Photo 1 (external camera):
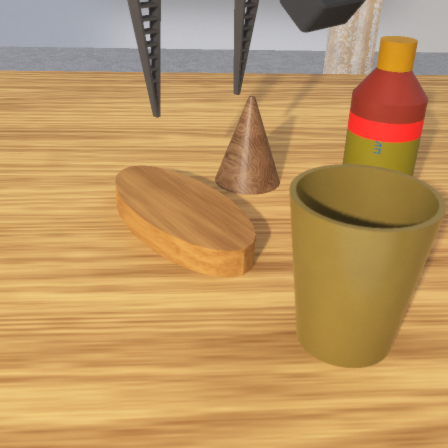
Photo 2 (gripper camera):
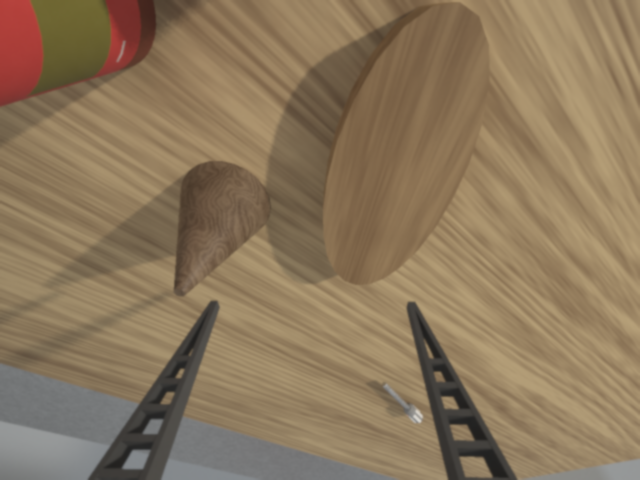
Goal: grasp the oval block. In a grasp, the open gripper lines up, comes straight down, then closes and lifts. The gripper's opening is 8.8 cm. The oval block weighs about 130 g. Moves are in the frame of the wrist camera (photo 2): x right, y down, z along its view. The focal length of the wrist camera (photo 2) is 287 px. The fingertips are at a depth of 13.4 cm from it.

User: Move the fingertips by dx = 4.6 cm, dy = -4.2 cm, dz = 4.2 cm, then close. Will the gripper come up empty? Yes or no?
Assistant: Yes

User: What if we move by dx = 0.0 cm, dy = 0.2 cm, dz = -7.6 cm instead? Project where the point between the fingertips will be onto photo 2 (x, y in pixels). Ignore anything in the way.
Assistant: (301, 399)

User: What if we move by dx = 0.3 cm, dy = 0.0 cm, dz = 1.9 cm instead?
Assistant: (318, 296)

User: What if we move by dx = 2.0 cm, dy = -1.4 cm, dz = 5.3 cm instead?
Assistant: (345, 264)

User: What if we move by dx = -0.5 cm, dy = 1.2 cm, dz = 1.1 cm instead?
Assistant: (302, 323)

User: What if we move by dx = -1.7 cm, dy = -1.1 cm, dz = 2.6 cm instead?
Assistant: (283, 274)

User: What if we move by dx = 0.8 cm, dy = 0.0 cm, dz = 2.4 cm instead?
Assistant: (327, 294)

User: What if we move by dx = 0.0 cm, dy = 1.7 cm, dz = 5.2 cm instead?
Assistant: (314, 312)

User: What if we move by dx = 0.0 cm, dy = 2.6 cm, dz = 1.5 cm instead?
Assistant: (312, 348)
